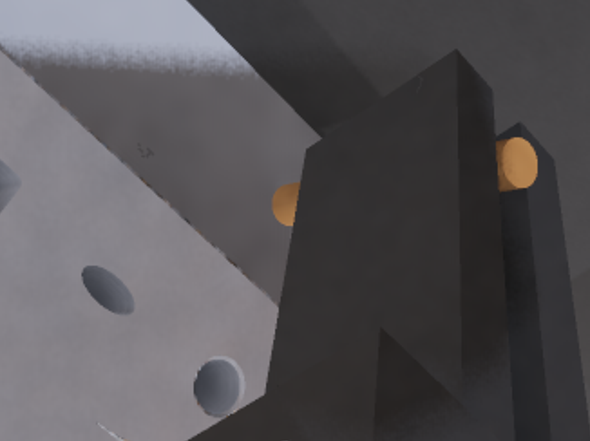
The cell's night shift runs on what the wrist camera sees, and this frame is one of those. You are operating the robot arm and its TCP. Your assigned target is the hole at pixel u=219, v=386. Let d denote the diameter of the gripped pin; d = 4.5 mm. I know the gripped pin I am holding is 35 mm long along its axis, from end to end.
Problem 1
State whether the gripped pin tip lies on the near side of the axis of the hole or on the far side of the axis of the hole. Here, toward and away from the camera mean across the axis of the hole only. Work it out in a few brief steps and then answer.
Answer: Tip at (289, 205), hole at (219, 386)
Gap along the axis ≈ 4.9 mm
Pushed straight in, it lands at (263, 209)
Its miss has a component of 55.9 px to the far side
Scale that way ≈ 7.85 px/mm
Offset = 55.9 / 7.85 = 7.1 mm
So: far side
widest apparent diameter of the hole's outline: 55 px
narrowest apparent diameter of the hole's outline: 45 px
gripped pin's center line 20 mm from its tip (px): (410, 182)
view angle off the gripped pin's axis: 36°
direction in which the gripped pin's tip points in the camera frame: [-0.66, 0.19, 0.73]
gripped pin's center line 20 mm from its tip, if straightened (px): (410, 183)
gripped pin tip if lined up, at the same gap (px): (245, 386)
